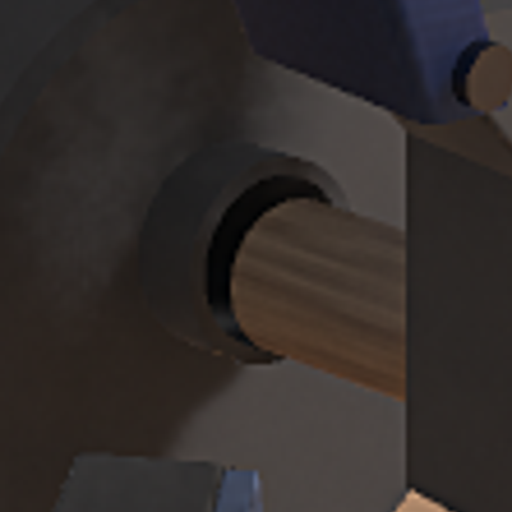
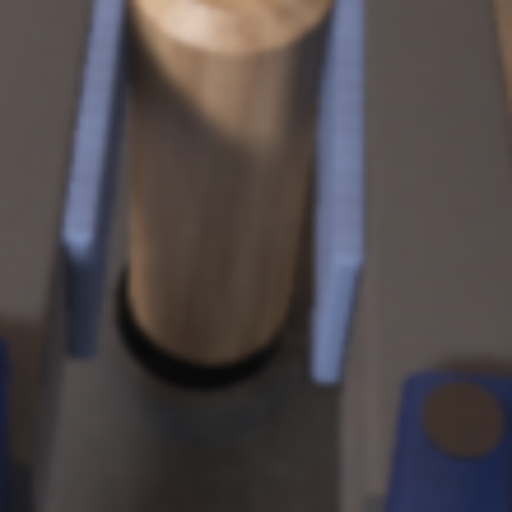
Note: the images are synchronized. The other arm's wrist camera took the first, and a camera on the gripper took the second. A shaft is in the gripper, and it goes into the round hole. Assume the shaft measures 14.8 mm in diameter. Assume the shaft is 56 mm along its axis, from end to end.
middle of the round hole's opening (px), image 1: (275, 261)
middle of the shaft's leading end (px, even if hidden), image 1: (280, 271)
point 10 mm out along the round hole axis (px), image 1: (343, 285)
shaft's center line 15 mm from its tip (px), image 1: (385, 307)
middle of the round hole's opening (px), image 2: (202, 306)
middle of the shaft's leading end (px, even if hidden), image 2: (209, 295)
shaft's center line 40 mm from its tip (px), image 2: (225, 67)
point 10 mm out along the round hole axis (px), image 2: (205, 258)
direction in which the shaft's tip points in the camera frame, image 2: [0.00, 0.63, 0.78]
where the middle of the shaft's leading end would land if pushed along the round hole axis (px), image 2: (208, 301)
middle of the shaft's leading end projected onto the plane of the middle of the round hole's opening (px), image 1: (270, 268)

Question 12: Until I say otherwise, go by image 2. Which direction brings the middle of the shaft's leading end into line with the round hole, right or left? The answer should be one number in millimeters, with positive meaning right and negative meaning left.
-1

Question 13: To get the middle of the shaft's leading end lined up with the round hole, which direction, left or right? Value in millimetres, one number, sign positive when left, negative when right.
+1

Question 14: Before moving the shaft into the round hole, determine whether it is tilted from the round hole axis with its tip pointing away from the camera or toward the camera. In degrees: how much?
0°
